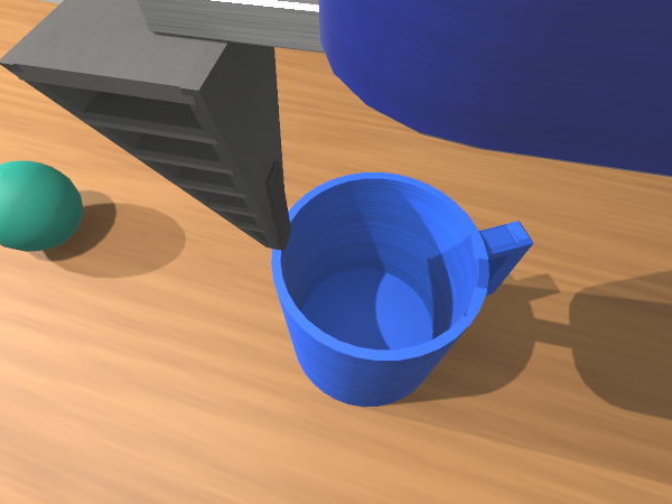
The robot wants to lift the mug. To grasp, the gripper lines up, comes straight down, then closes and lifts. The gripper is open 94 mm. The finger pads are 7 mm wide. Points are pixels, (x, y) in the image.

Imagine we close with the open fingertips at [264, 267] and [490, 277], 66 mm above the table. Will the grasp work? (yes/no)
yes
